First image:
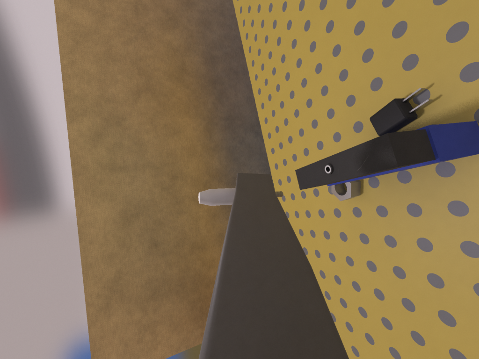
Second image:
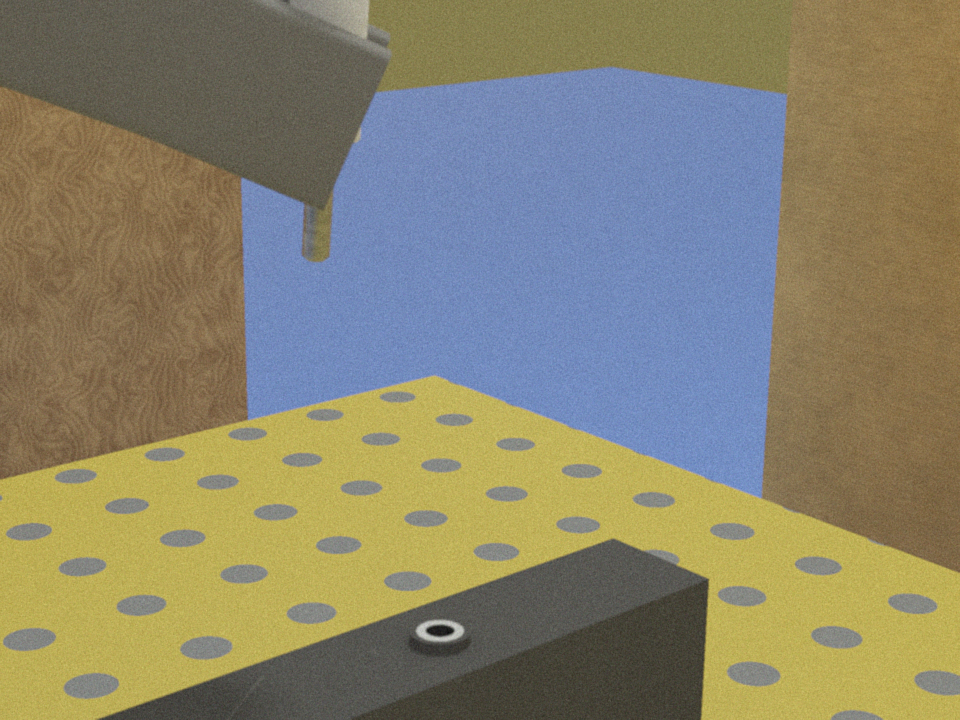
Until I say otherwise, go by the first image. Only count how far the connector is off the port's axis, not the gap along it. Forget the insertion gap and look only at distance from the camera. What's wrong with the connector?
Too close to the camera.
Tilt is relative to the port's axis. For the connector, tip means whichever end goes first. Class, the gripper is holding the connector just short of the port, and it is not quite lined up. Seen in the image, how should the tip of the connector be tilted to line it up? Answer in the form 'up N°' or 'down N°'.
up 8°
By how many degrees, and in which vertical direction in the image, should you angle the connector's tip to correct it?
8° up
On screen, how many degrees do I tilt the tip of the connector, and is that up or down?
8°, up
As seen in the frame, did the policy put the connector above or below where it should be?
Below
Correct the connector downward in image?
No
